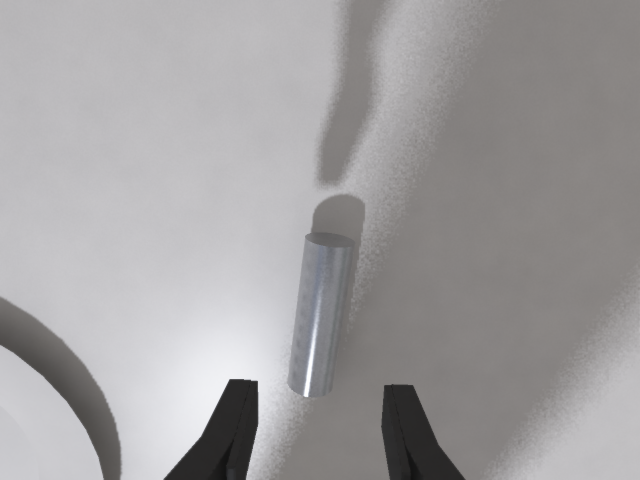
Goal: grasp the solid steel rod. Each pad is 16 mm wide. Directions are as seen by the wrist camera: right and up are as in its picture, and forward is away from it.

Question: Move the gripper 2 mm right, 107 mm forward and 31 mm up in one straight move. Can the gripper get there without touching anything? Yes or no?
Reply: No

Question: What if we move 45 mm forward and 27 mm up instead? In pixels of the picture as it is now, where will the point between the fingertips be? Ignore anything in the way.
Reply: [320, 303]

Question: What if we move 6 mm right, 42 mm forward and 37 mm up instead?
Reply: [333, 280]
